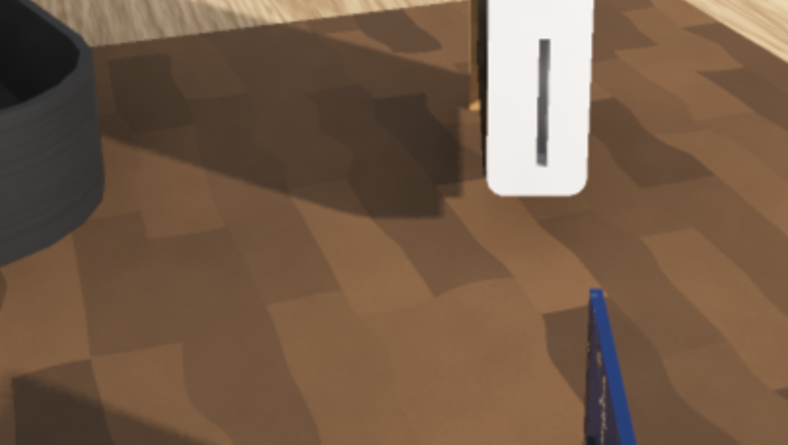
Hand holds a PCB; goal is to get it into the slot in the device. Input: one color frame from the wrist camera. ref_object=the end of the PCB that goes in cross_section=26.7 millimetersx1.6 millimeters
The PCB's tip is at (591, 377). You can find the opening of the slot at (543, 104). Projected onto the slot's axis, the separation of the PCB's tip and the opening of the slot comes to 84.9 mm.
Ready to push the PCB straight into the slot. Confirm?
Yes. It's lined up and straight, so slide it straight in.
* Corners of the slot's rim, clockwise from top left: (538, 38), (551, 38), (547, 167), (535, 167)
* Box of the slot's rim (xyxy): [535, 38, 551, 167]
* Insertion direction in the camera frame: [-0.02, -0.32, 0.95]
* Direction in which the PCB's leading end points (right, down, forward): [-0.02, -0.32, 0.95]
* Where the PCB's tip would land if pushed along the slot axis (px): (543, 104)
